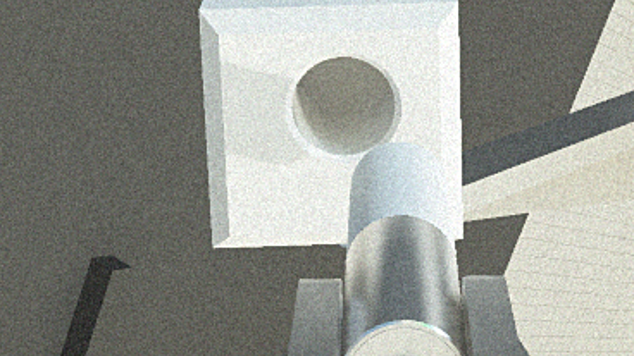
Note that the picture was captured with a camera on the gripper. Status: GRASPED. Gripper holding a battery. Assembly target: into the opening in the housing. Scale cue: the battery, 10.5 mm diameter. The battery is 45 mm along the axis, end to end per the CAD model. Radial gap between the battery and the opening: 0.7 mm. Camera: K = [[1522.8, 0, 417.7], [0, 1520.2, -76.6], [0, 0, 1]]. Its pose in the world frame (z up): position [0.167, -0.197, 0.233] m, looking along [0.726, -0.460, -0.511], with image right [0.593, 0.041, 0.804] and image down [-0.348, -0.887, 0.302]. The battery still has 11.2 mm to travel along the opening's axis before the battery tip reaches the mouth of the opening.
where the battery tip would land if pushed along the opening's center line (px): (397, 150)
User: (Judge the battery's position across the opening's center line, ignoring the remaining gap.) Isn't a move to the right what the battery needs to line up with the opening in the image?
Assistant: No
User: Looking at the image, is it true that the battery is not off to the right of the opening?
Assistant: No
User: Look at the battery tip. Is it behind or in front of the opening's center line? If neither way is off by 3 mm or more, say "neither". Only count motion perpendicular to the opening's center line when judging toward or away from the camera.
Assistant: behind
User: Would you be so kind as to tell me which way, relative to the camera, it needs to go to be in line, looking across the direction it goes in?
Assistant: Toward the camera
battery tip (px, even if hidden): (398, 186)
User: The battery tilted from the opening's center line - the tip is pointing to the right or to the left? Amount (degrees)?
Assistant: 0 degrees
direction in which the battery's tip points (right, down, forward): [-0.02, -0.19, 0.98]
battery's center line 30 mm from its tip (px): (402, 307)
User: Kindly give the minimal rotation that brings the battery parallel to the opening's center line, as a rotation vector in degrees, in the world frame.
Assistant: [1, 0, 1]
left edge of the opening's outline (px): (291, 108)
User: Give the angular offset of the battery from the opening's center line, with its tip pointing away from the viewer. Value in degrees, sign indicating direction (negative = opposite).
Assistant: 1
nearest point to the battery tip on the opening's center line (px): (341, 142)
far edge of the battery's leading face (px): (398, 230)
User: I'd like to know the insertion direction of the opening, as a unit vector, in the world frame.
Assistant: [0.77, -0.27, -0.59]
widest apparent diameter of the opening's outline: 104 px
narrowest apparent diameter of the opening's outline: 98 px
